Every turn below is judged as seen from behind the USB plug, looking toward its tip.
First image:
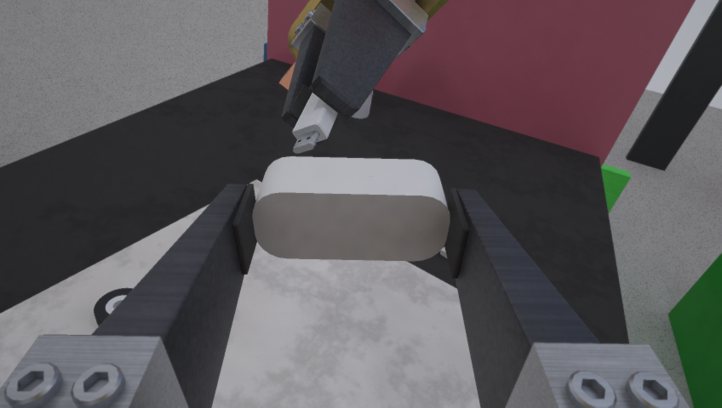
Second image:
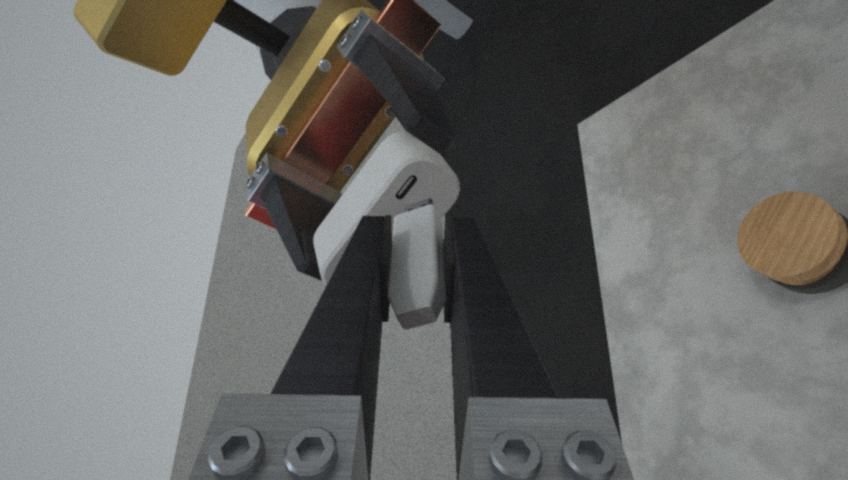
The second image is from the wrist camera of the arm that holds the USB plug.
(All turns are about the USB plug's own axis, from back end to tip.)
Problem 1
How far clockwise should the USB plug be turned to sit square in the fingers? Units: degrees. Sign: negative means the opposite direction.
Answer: 22
